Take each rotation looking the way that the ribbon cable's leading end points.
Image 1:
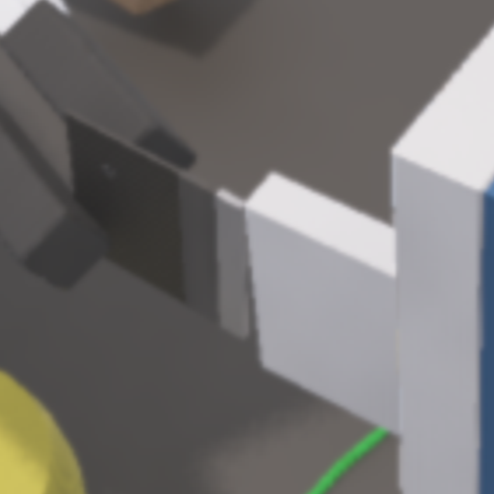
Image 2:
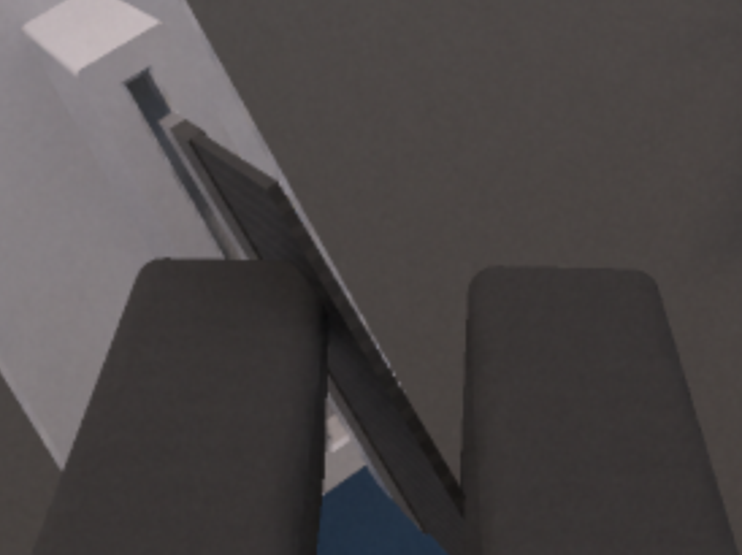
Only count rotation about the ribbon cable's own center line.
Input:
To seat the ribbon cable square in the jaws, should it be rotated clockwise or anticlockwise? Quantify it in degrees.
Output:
33° clockwise

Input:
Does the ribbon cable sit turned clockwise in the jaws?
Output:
No

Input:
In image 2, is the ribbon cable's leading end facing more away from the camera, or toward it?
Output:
Away
